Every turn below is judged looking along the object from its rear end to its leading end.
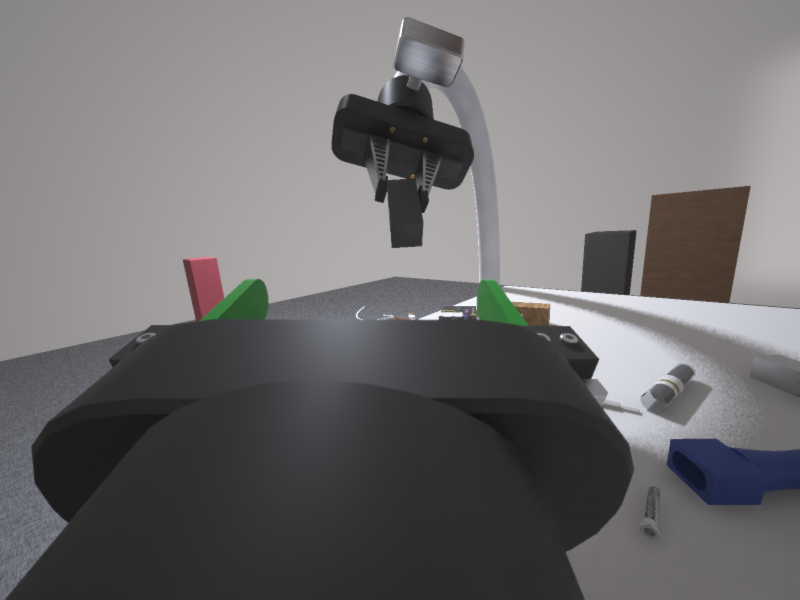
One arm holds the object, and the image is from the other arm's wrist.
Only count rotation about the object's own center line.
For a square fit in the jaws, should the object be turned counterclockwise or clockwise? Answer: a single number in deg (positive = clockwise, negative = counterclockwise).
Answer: -17
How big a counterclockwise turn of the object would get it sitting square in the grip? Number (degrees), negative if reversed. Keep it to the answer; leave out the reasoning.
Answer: 17
